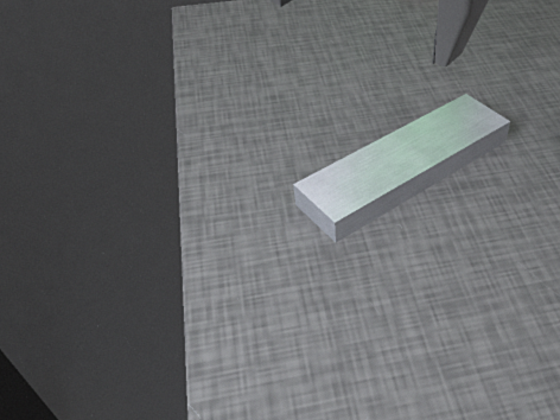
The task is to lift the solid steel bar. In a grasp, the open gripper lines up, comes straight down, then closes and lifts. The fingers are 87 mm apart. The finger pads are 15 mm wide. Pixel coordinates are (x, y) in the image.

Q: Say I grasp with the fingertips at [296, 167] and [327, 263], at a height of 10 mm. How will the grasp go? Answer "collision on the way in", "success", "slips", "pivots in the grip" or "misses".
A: slips
